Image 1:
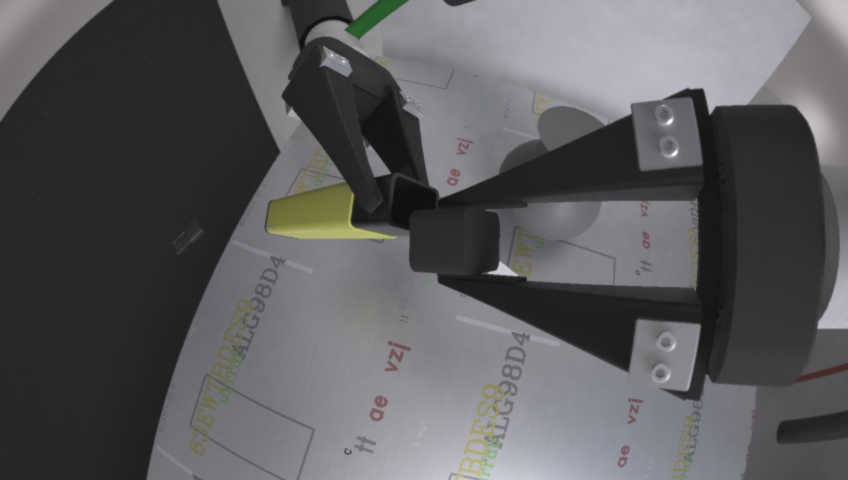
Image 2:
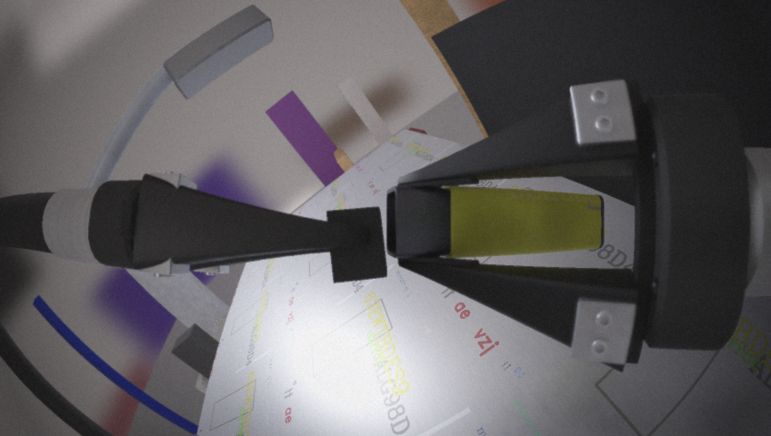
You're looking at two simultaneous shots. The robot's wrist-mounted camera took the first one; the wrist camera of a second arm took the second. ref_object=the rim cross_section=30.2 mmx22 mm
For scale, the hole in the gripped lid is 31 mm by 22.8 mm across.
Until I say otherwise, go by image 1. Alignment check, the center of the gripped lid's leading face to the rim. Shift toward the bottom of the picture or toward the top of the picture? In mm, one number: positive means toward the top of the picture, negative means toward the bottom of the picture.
15.4

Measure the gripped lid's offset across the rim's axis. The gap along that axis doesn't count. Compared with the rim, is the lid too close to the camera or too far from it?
Too far

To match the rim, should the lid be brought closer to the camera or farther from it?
Closer

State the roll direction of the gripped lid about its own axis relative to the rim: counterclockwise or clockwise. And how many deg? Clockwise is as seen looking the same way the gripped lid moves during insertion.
9 degrees counterclockwise

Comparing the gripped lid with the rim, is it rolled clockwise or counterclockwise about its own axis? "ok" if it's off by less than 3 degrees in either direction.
Counterclockwise

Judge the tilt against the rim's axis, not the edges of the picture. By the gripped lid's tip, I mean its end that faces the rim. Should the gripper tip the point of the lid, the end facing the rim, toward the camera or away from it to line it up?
Away from it

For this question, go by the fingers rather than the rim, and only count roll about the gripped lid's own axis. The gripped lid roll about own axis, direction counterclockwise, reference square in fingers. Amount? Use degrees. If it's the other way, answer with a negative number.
0
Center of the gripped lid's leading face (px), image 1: (432, 241)
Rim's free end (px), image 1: (415, 205)
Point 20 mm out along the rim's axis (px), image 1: (454, 202)
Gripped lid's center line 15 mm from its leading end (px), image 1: (463, 241)
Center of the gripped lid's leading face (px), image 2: (379, 242)
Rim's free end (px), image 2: (391, 222)
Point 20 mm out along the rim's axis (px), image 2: (345, 222)
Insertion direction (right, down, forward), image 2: [0.98, 0.00, 0.18]
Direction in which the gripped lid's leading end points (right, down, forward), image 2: [0.98, -0.09, 0.19]
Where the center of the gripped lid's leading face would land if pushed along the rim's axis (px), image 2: (385, 242)
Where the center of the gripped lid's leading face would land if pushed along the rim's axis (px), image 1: (427, 241)

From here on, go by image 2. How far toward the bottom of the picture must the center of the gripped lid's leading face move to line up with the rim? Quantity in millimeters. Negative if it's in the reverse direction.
-9.6

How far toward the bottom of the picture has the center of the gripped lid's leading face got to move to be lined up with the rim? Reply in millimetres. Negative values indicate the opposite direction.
-9.6

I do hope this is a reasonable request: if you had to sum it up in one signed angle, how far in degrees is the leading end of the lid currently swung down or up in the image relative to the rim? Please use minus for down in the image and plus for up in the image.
+5°
